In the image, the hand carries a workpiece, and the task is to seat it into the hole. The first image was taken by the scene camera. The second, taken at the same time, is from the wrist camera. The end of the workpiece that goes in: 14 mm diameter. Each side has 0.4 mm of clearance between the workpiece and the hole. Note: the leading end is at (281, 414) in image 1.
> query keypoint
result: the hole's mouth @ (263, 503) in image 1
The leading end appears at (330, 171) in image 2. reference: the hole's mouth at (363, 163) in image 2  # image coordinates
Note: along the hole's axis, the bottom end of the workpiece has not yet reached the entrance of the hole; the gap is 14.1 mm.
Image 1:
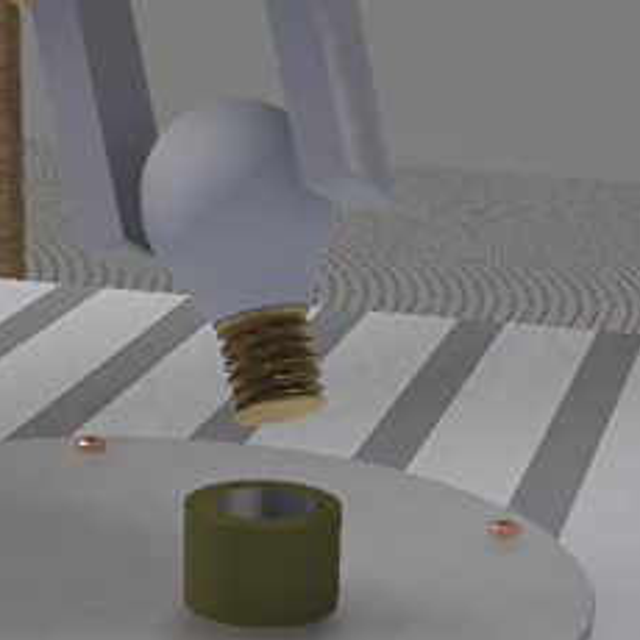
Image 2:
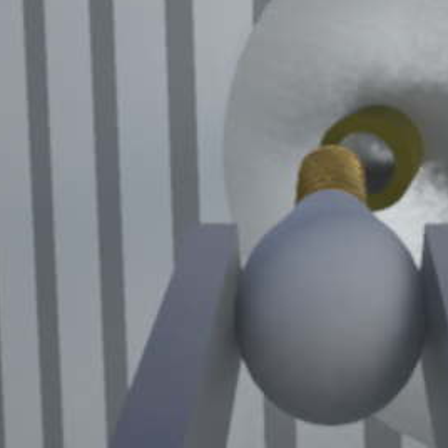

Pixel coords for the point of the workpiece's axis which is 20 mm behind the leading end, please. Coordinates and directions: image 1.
(253, 276)

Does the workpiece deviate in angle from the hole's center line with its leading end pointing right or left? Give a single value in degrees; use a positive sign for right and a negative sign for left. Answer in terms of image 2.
-19

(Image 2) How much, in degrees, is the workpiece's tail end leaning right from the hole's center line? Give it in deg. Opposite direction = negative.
19

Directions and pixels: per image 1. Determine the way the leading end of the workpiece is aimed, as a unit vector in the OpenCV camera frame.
[0.20, 0.98, 0.01]

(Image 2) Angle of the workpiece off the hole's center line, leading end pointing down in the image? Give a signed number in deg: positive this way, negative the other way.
-21

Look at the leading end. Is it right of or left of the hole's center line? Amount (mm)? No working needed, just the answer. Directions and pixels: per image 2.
2.9 mm left

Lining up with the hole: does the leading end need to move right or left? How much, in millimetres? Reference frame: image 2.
2.9 mm right

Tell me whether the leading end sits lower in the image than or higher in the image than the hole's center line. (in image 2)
higher

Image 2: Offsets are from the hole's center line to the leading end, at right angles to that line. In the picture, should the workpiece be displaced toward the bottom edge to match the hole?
Yes

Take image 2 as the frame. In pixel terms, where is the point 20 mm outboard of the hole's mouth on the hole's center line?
(334, 191)

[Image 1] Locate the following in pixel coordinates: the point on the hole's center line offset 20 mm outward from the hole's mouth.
(266, 368)

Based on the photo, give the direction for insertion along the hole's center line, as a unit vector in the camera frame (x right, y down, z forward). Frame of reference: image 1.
[-0.03, 0.90, 0.44]

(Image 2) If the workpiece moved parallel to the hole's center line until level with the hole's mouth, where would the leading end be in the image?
(351, 154)

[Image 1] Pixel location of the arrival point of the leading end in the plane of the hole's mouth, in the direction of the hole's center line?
(278, 509)

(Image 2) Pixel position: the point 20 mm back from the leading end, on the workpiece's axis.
(330, 246)
